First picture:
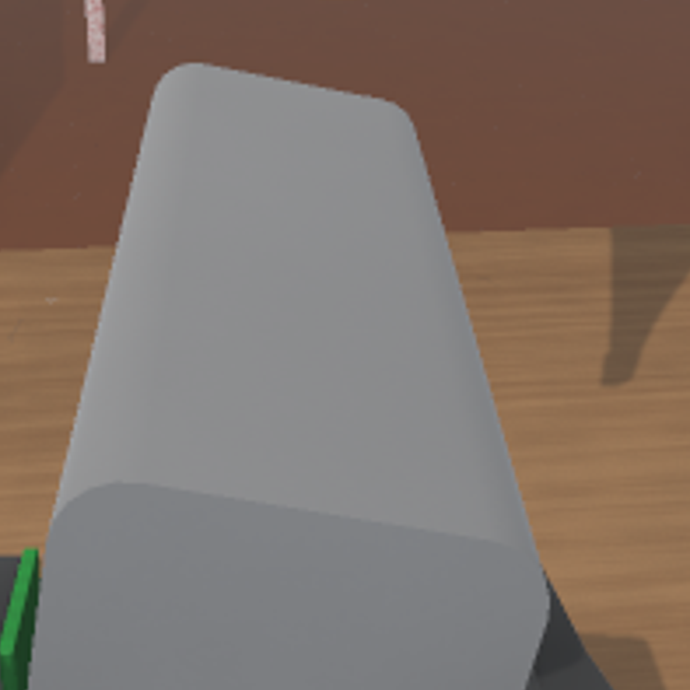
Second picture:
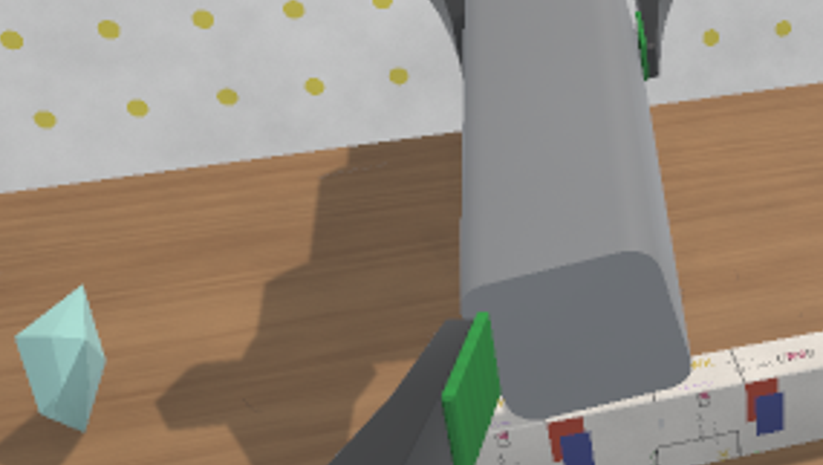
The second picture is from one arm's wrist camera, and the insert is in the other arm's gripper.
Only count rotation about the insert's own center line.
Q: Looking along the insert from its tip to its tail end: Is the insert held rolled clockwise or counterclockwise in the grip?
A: counterclockwise
